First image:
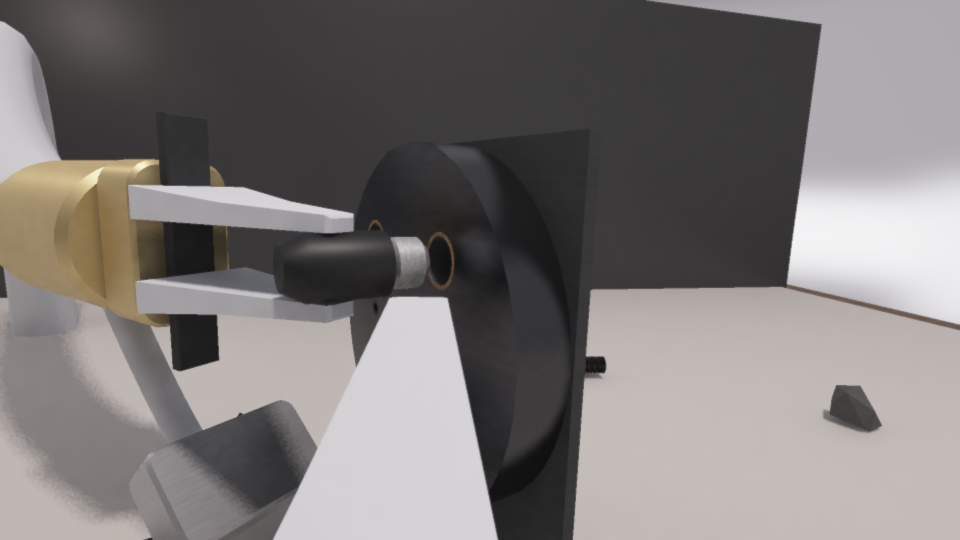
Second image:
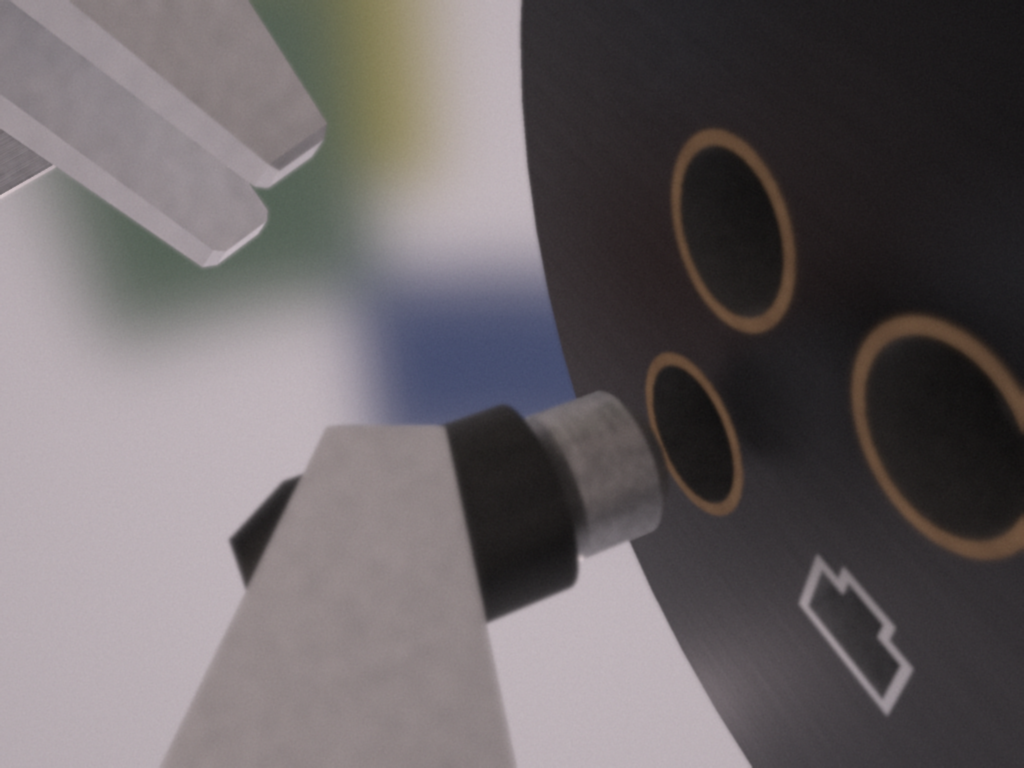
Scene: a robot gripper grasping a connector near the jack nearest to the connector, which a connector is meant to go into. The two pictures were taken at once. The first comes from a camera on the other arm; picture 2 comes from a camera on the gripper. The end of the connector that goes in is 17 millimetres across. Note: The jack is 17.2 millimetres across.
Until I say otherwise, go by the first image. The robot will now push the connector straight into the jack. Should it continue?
Yes. It's lined up and straight, so push it straight in.
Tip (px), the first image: (421, 261)
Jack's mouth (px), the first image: (439, 261)
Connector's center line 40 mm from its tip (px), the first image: (299, 268)
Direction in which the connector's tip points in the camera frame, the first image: [0.84, -0.06, 0.54]
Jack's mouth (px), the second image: (691, 434)
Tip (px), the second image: (641, 454)
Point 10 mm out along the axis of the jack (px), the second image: (617, 463)
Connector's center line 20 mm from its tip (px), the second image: (483, 515)
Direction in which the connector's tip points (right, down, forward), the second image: [0.90, -0.31, 0.30]
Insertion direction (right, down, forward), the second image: [0.90, -0.31, 0.30]
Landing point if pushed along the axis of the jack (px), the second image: (691, 435)
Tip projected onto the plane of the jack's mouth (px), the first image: (439, 260)
